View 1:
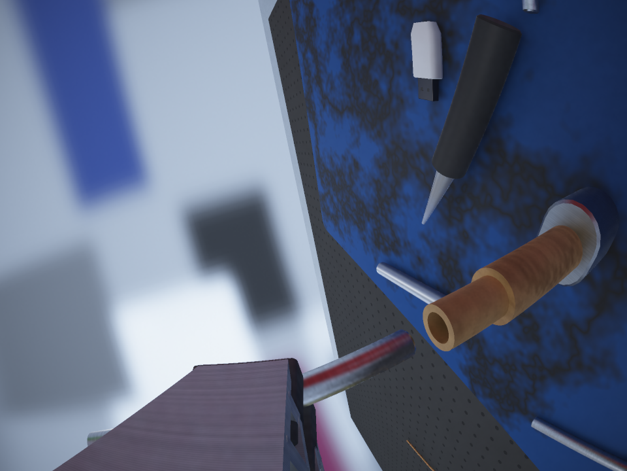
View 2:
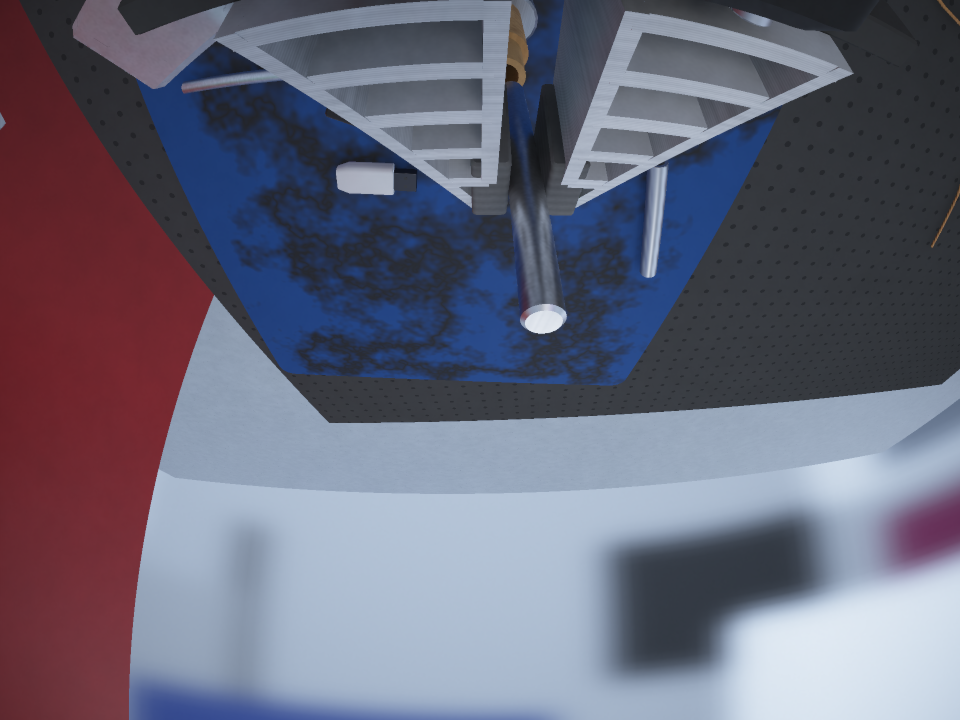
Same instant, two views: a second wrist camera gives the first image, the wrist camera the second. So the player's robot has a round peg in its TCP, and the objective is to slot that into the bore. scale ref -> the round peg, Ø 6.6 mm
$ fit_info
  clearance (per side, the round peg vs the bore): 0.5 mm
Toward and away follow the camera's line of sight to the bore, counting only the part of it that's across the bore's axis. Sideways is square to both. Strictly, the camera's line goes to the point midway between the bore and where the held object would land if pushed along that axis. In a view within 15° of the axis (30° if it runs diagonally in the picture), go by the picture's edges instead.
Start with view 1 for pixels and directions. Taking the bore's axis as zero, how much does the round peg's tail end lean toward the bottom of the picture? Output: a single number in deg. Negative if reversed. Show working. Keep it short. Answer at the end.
Tip at (408, 341)
20 mm back along its center line: (324, 381)
If it were straight, that would be at (323, 378)
The difference has a component of 3.3 px toward the bottom of the picture
At about 4.86 px/mm, that's 3.3 / 4.86 = 0.7 mm
Its tail end leans asin(0.7 / 20) = 2° that way, so its tip points toward the top of the picture
Final answer: 2

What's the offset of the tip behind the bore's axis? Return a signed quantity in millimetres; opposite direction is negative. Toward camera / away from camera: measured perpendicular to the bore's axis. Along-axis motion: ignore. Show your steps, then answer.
View 1: tip at (408, 341), bore at (437, 328)
View 2: tip at (510, 91), bore at (504, 76)
Let g be the gap along the axis, d the offset away from view 1's camera, and s the offset downward in view 1
s ≈ -0.3 mm
In view 1 it looks 6.9 mm out along the axis: 0.87 g + 0.49 d = 6.9
In view 2 it looks 1.4 mm across the axis (right is positive): 0.75 d + 0.66 s = 1.4
Solving: g = 6.7 mm, d = 2.1 mm
Final answer: 2.1
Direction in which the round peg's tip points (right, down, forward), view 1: [0.92, -0.31, 0.24]
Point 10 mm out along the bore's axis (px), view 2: (505, 91)
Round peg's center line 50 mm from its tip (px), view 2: (529, 209)
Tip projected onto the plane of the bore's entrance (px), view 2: (509, 81)
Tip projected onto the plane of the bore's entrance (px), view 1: (433, 329)

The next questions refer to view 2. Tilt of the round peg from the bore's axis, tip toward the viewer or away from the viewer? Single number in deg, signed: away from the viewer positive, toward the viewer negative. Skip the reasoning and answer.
1
